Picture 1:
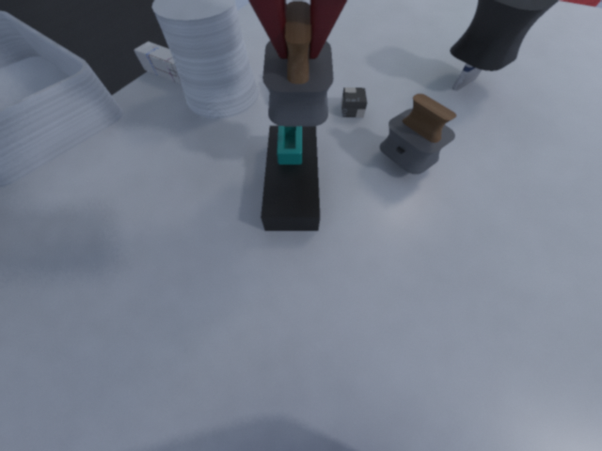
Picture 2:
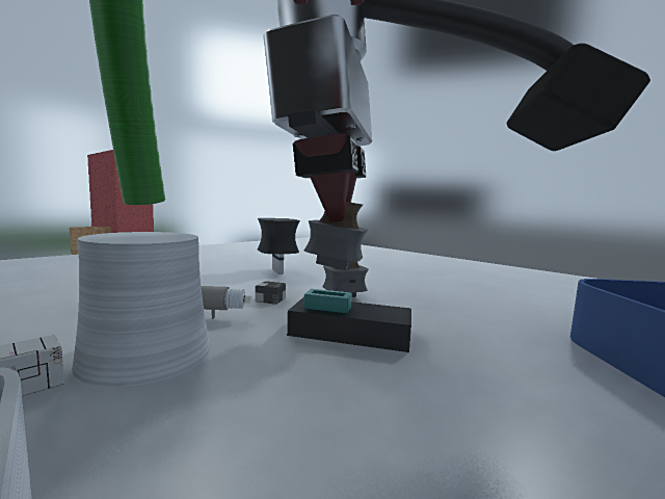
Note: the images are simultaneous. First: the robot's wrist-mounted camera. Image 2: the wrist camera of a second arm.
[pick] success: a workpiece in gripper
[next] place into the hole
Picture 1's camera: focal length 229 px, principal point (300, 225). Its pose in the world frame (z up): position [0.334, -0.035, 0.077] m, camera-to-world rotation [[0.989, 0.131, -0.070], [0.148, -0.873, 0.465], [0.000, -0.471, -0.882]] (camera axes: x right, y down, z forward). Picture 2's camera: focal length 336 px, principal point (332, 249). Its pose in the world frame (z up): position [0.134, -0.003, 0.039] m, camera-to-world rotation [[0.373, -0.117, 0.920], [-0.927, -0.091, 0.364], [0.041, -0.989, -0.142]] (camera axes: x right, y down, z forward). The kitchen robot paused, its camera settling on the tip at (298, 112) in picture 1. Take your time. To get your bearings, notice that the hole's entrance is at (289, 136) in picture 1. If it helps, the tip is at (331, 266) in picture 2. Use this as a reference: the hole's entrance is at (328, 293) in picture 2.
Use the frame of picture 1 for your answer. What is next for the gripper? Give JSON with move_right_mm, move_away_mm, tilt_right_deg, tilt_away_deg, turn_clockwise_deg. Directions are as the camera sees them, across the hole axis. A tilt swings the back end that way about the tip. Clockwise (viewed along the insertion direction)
{"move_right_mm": -5.0, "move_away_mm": 0.5, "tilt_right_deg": 0, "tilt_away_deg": 7, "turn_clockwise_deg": 0}

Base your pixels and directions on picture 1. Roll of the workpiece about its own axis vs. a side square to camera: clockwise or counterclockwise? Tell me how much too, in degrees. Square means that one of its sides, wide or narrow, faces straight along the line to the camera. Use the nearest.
0°
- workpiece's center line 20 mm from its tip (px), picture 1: (298, 73)
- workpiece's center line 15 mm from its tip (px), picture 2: (336, 241)
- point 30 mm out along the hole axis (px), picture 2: (330, 242)
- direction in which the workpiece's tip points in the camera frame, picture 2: [-0.16, 0.97, 0.16]
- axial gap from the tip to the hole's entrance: 15 mm
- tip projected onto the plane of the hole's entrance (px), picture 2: (330, 291)
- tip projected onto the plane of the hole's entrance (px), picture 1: (298, 136)
